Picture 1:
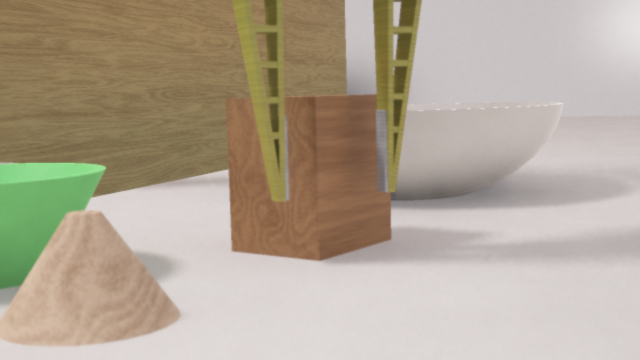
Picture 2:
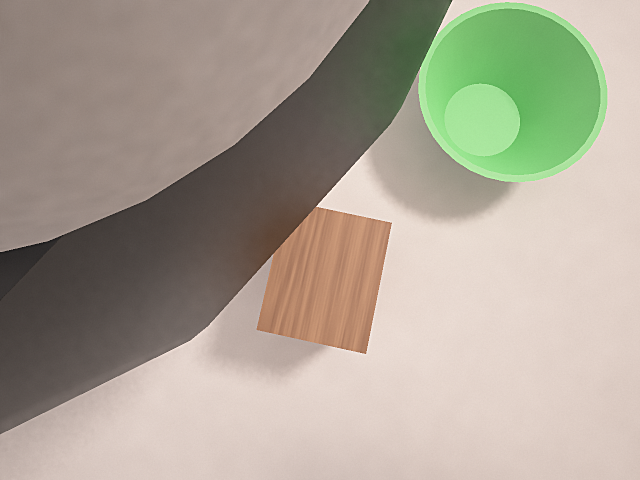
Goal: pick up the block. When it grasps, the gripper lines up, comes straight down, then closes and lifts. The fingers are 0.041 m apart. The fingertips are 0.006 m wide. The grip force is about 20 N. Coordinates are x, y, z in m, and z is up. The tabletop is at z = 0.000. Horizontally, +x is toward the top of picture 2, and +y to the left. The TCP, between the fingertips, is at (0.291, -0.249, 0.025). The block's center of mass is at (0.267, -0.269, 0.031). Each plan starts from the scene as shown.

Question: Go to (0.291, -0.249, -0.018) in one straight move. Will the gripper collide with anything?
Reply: Yes

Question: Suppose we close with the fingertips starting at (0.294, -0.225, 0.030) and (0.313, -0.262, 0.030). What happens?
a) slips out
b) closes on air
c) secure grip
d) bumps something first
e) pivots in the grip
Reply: b

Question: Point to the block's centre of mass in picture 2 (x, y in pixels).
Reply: (324, 275)

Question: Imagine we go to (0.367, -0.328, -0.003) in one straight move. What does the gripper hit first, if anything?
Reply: The block

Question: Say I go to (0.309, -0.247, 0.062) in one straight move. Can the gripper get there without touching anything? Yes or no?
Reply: Yes

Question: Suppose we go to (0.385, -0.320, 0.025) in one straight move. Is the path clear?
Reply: No.
